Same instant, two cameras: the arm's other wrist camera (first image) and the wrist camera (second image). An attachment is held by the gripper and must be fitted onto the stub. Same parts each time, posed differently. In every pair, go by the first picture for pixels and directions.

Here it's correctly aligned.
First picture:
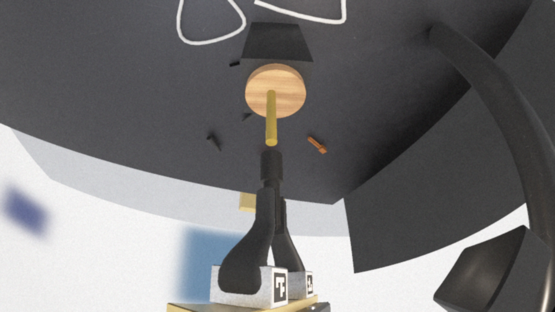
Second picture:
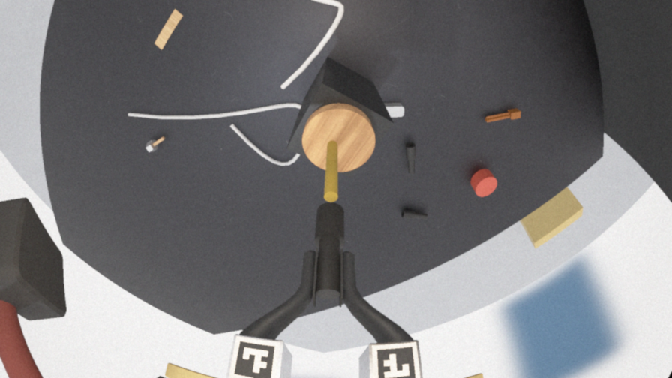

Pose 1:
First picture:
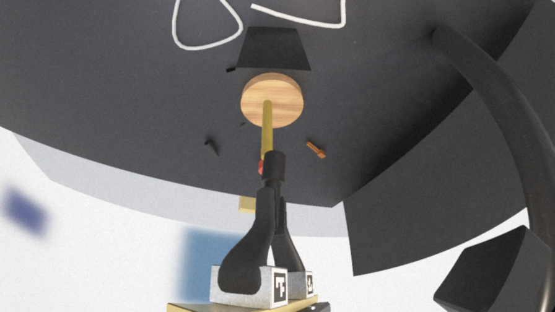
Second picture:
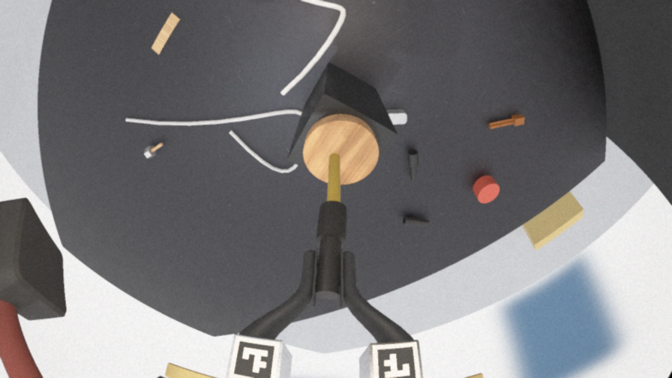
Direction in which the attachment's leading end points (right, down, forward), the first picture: [0.08, -0.79, 0.61]

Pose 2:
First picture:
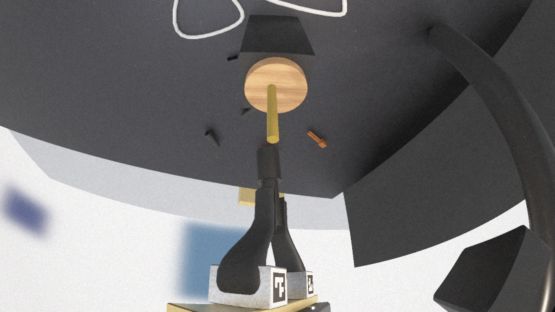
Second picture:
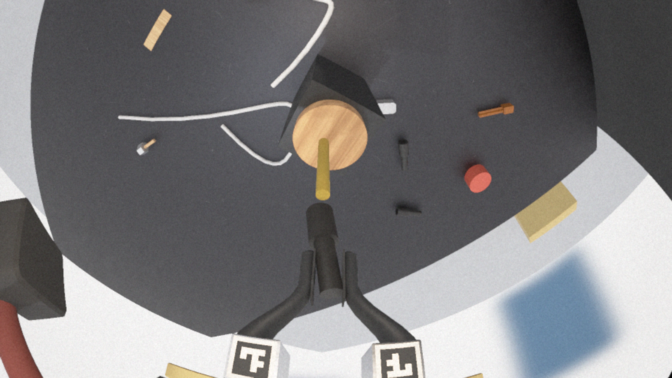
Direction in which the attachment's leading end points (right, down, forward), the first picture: [-0.07, -0.87, 0.49]

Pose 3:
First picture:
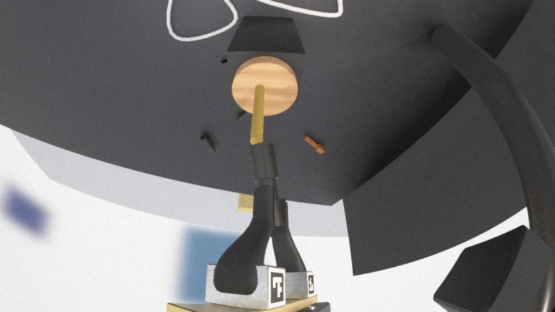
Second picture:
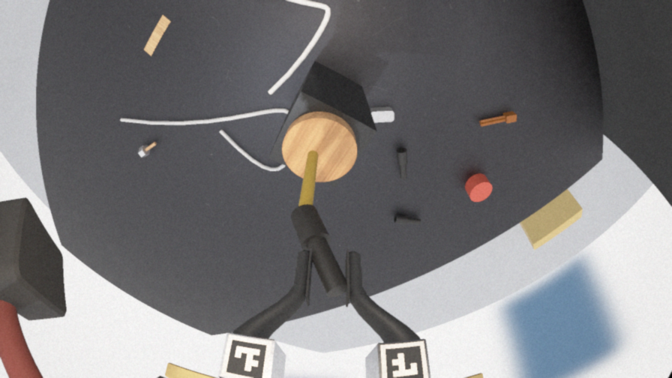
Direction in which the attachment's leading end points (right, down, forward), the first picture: [-0.17, -0.94, 0.28]
